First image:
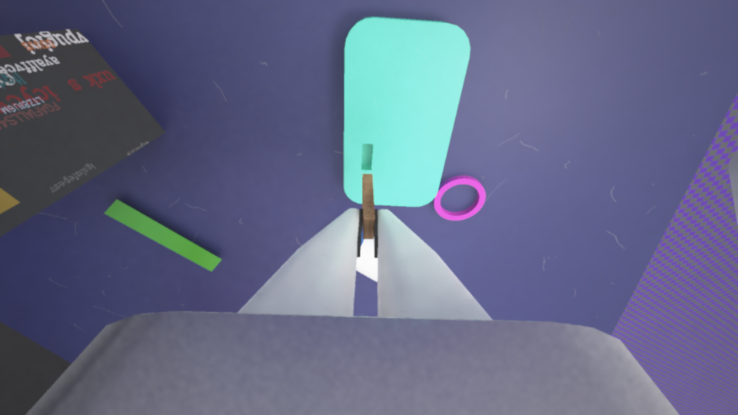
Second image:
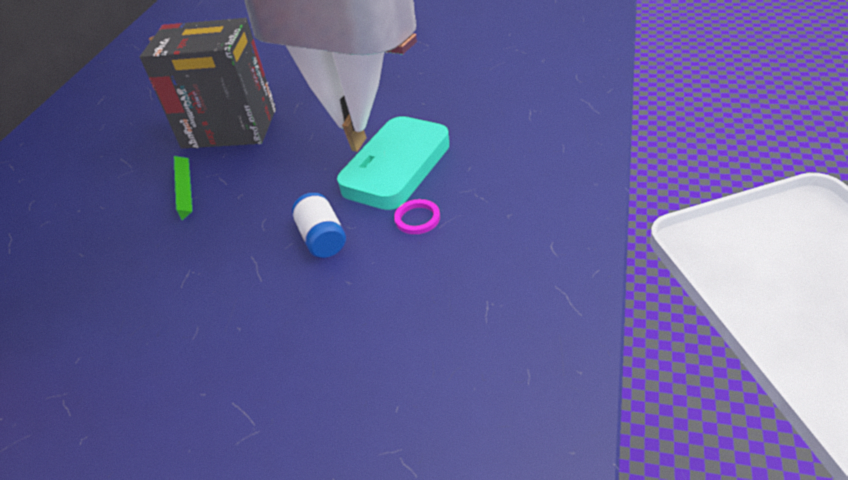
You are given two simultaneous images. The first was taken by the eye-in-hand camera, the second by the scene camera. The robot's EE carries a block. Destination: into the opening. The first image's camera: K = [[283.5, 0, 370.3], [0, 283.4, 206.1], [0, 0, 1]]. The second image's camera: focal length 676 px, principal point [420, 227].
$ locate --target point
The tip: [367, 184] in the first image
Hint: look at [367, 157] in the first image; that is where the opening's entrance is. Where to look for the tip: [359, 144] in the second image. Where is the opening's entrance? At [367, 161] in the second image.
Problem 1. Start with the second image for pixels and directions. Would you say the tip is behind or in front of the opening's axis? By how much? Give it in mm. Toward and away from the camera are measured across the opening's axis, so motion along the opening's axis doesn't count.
in front, 4 mm
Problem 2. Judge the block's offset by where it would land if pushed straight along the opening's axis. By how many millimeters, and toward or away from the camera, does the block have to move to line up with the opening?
4 mm away from the camera.
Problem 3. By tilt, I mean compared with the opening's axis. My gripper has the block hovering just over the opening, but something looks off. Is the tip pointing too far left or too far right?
Too far right.
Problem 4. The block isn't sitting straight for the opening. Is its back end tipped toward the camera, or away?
Toward
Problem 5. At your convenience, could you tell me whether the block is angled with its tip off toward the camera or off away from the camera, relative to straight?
Away
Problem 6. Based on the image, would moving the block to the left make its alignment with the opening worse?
Yes
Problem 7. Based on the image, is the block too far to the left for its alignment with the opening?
Yes
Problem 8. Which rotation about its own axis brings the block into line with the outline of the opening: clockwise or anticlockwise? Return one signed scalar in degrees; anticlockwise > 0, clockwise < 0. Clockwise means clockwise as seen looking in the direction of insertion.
-2
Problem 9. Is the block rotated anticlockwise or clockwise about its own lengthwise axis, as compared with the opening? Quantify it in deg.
anticlockwise, 2 degrees
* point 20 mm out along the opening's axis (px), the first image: [366, 175]
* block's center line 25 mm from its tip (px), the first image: [368, 224]
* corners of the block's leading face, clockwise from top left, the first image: [363, 173], [371, 173], [370, 194], [362, 194]
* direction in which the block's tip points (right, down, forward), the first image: [-0.03, -0.74, 0.68]
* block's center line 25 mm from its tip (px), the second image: [350, 121]
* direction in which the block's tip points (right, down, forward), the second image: [0.18, 0.57, 0.80]
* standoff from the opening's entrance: 20 mm
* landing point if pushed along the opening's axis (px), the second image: [364, 165]
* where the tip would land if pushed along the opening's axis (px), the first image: [367, 165]
